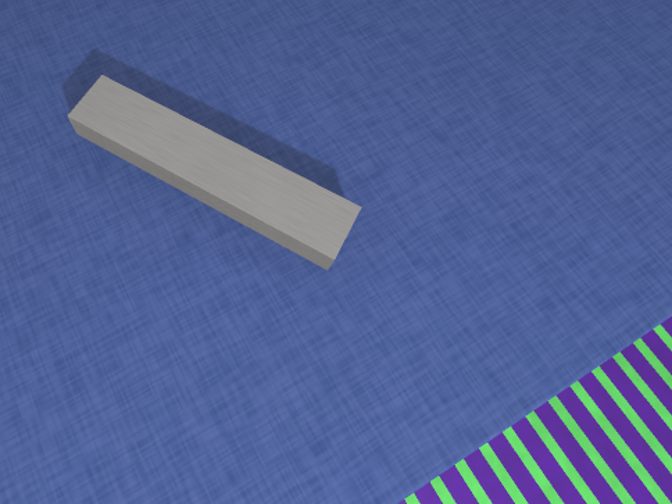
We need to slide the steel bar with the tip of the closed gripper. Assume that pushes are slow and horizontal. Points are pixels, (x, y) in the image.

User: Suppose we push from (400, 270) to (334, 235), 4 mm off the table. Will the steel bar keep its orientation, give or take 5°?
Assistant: Yes

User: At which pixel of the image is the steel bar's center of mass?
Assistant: (209, 168)

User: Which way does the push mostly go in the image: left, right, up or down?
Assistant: left
